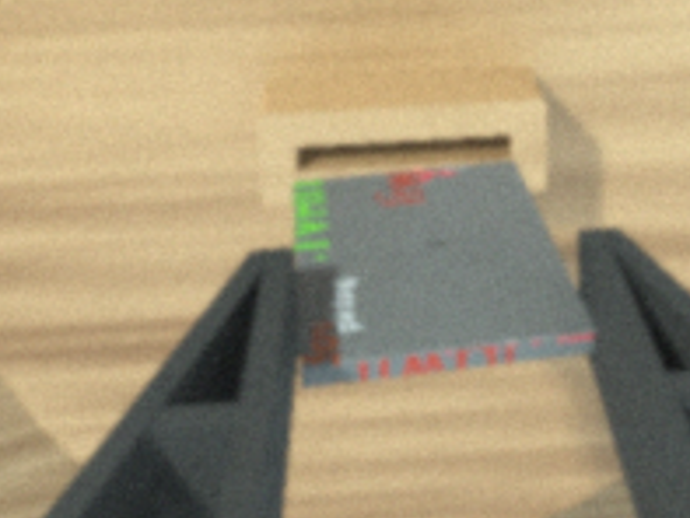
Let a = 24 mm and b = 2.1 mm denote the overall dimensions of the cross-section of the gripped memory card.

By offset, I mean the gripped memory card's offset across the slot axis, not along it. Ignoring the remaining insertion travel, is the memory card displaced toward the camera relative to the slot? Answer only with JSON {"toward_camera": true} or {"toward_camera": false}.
{"toward_camera": true}
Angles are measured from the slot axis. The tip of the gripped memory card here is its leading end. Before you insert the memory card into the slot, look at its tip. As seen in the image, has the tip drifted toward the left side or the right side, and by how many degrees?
The left side, 5 degrees
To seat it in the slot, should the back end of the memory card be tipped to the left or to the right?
left
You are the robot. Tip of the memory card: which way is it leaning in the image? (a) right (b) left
b
